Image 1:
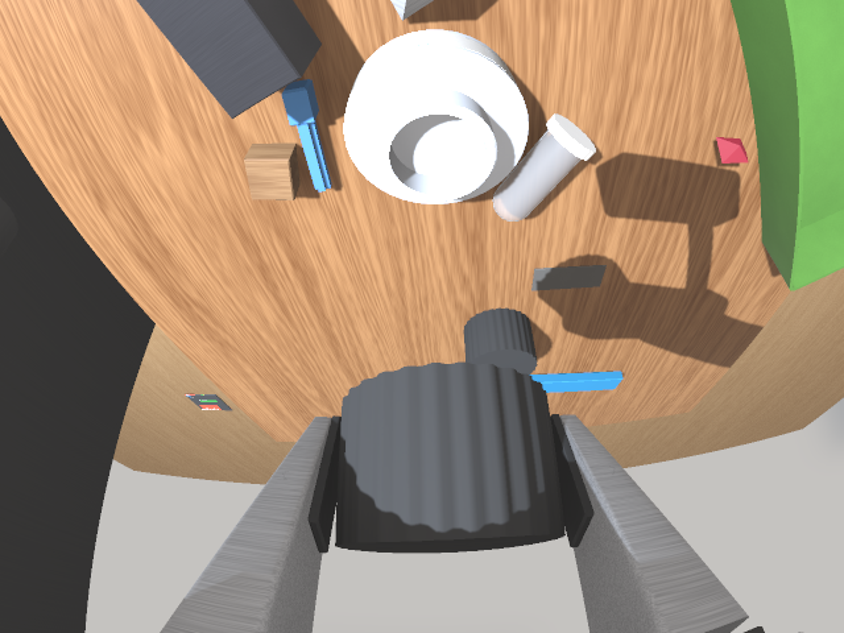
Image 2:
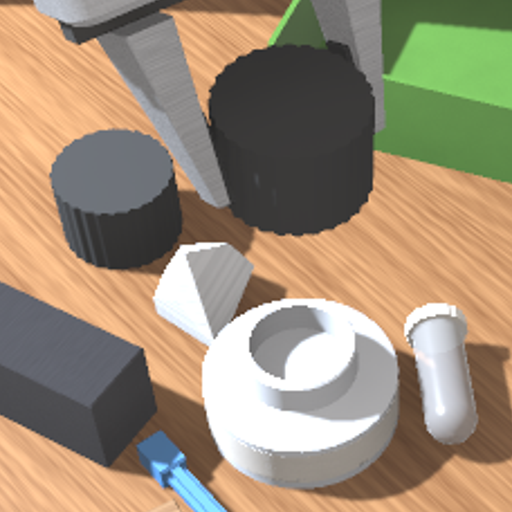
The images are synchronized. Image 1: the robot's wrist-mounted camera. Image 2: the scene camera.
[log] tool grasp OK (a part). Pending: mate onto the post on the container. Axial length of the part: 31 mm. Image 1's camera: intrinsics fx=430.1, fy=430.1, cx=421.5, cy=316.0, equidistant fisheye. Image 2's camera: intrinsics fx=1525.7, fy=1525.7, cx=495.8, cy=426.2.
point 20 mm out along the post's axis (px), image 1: (440, 191)
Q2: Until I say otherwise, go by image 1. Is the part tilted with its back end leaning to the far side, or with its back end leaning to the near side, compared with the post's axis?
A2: far side
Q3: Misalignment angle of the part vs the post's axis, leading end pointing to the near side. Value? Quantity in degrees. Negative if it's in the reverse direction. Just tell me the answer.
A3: 2
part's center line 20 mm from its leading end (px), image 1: (448, 495)
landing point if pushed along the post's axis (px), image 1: (435, 179)
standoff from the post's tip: 87.0 mm
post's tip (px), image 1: (438, 157)
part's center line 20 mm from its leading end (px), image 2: (293, 129)
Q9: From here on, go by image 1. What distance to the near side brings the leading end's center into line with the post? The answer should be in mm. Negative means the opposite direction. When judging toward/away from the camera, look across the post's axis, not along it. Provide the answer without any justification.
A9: 9.5
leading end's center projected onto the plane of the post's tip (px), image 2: (310, 360)
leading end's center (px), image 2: (295, 178)
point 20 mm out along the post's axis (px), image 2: (293, 304)
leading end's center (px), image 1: (444, 409)
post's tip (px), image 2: (297, 342)
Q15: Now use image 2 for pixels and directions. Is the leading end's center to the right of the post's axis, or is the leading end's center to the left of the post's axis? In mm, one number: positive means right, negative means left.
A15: 3.9
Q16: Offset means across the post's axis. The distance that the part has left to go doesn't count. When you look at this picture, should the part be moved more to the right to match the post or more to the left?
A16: left
